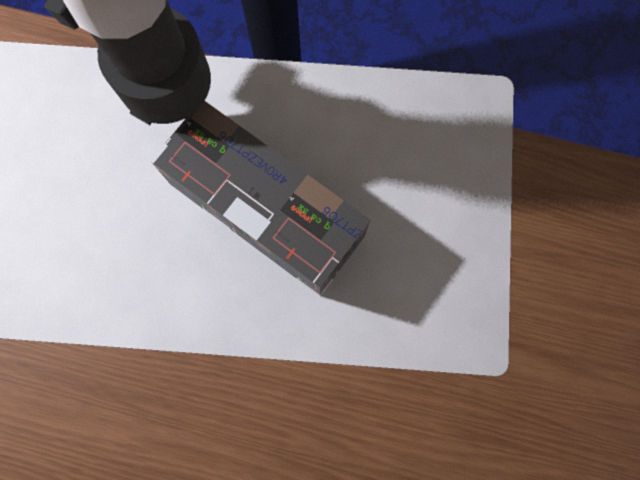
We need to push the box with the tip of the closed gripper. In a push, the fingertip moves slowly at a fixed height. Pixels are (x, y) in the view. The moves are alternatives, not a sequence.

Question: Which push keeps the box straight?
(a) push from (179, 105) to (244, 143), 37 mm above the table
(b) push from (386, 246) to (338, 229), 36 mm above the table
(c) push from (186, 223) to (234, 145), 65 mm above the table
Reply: (b)
